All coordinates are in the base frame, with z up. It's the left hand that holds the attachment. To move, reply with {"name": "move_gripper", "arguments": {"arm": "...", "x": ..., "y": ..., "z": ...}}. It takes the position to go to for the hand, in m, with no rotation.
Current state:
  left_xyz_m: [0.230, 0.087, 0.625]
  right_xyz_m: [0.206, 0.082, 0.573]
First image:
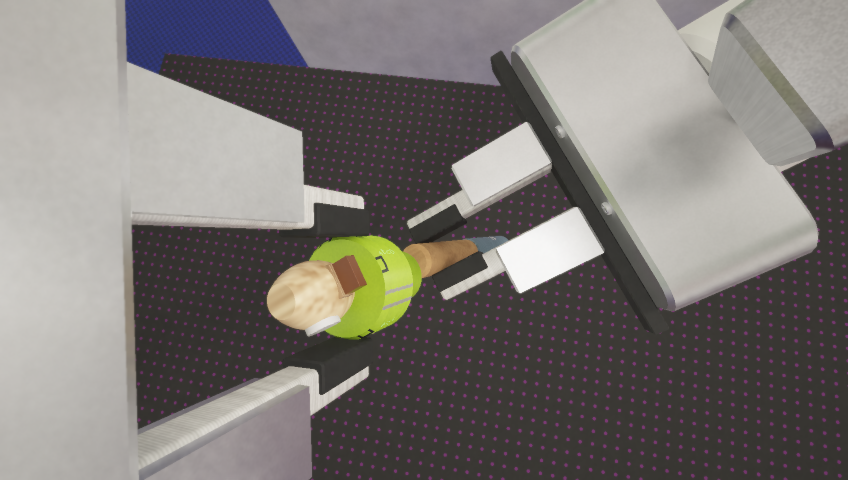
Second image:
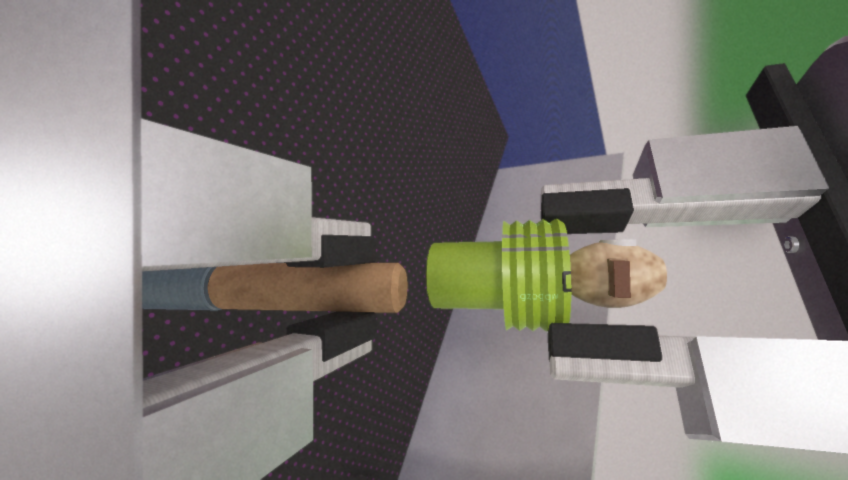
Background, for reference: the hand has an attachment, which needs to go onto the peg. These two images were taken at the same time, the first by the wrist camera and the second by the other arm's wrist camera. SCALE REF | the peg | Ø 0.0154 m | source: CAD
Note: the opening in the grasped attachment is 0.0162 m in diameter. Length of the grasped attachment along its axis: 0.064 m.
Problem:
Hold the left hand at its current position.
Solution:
{"name": "move_gripper", "arguments": {"arm": "left", "x": 0.230, "y": 0.087, "z": 0.625}}
